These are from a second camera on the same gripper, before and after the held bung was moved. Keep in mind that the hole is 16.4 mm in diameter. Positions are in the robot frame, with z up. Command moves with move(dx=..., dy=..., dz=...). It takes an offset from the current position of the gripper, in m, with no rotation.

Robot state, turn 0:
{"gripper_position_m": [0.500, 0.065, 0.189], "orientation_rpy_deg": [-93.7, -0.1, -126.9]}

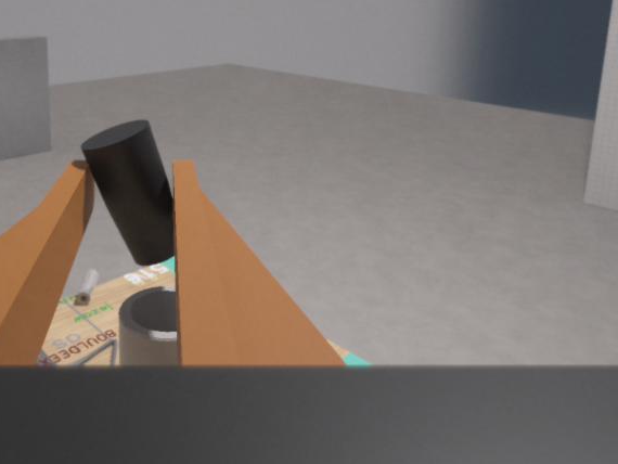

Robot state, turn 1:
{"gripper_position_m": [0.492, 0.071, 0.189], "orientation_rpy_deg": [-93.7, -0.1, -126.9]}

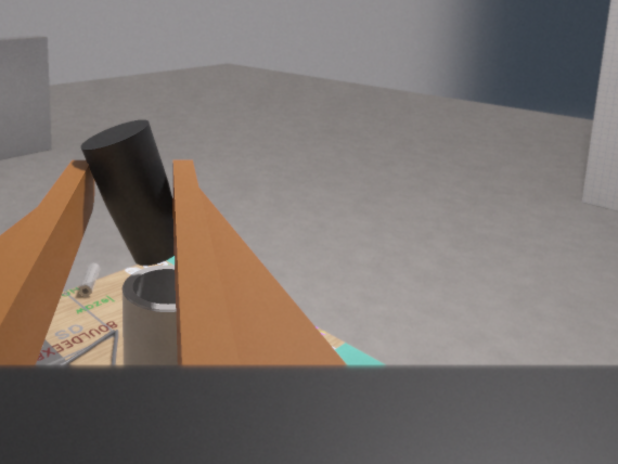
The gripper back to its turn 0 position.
move(dx=0.008, dy=-0.006, dz=0.000)
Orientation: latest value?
[-93.7, -0.1, -126.9]
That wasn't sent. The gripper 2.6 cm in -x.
move(dx=-0.026, dy=0.000, dz=0.000)
